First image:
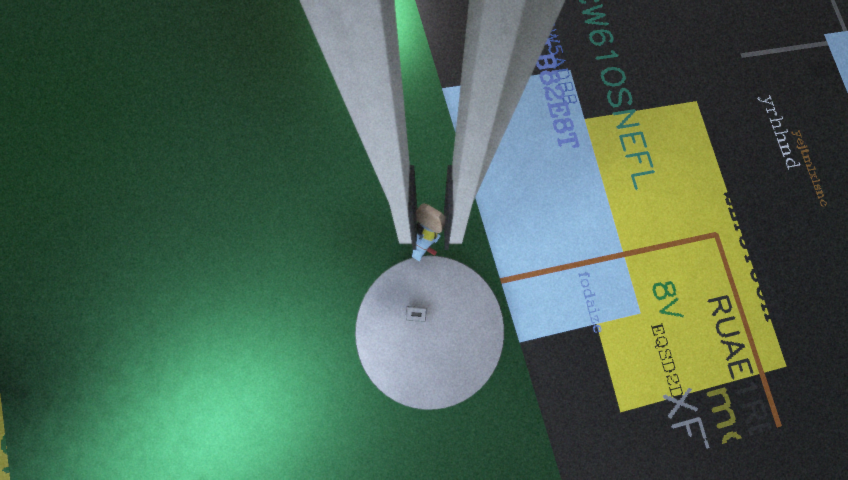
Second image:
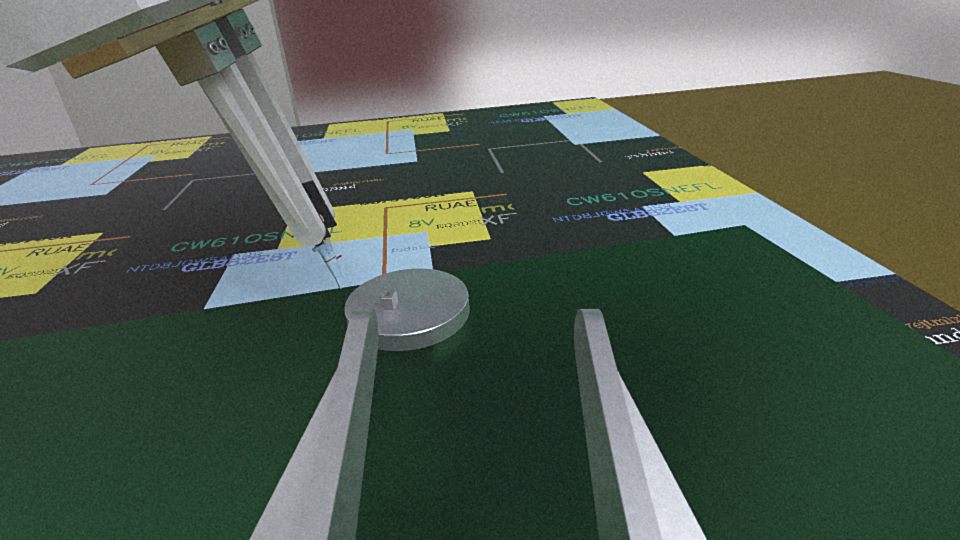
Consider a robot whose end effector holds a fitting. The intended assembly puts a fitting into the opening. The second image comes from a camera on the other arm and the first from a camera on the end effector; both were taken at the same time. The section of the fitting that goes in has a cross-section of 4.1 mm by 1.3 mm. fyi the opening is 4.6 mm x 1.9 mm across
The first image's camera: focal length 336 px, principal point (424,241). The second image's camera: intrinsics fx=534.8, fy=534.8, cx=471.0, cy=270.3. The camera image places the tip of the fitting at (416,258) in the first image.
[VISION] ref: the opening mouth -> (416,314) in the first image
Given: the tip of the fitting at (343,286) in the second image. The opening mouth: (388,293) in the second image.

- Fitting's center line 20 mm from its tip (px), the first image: (422,240)
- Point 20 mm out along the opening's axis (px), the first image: (420,317)
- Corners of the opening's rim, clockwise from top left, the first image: (411,311), (421,312), (421,317), (411,316)
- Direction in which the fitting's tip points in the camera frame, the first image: [-0.15, 0.39, 0.91]
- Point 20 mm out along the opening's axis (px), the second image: (383,262)
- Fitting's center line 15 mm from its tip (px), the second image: (331,262)
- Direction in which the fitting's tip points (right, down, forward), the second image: [0.30, 0.87, 0.40]
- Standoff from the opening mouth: 5.5 mm
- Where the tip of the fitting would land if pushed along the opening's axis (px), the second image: (344,295)
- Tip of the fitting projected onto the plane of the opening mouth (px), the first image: (415,259)
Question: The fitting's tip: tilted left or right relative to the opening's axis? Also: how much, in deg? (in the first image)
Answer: Left, 3 degrees
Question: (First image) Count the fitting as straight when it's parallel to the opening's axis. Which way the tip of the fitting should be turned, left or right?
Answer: It should be turned to the right.
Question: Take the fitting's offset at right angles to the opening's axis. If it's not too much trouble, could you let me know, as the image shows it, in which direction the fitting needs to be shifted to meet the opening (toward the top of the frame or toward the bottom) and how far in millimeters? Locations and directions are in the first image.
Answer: Toward the bottom of the frame, 24.7 mm
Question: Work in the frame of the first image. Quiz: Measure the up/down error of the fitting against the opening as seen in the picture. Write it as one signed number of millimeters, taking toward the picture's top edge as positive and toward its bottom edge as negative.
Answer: +24.7 mm
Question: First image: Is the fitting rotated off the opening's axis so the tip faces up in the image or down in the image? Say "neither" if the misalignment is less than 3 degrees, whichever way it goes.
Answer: Down
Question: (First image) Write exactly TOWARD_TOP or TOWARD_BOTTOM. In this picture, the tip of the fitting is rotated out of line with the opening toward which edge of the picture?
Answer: TOWARD_BOTTOM
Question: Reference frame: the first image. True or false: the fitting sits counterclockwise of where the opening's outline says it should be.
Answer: False.
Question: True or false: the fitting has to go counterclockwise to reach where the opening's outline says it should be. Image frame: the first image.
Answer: True.
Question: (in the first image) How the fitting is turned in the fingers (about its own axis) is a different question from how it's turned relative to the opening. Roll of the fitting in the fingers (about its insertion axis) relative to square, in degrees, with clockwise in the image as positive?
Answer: 31°
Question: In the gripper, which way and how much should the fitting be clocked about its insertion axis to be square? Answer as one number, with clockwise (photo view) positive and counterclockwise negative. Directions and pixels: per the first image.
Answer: -31°
